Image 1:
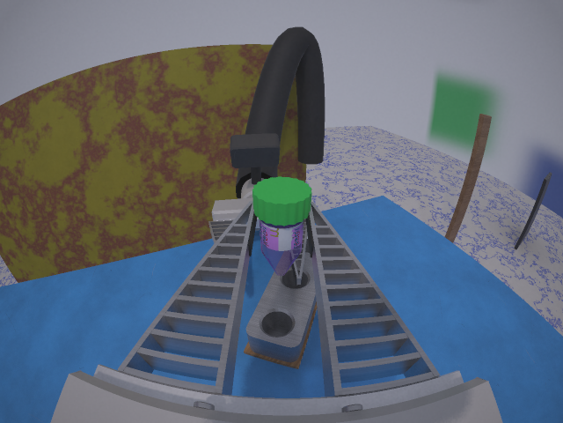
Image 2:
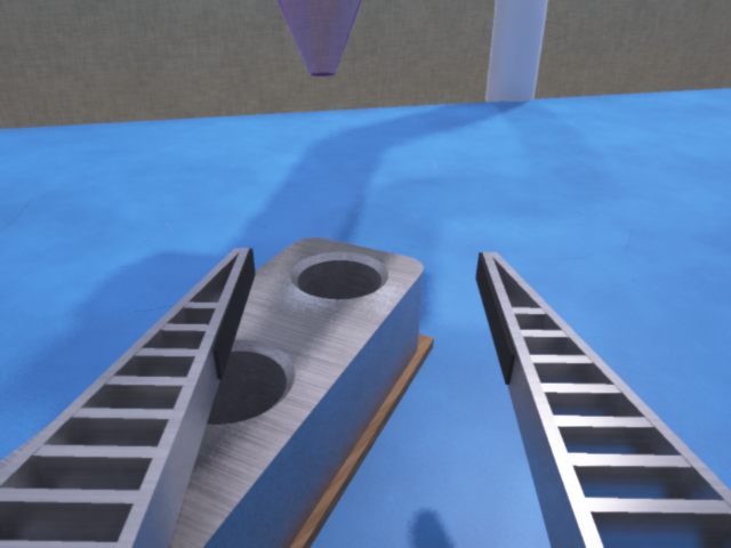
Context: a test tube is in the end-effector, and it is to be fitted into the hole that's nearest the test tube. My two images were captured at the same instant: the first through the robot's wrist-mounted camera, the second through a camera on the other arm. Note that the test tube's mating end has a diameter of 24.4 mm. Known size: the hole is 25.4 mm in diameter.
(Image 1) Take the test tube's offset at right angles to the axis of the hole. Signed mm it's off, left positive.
-4 mm

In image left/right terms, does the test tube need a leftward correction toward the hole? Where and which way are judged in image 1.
Yes

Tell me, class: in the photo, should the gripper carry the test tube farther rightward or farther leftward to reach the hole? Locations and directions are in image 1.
It should carry it farther leftward.

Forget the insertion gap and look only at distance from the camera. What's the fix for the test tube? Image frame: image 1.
Move it toward the camera.
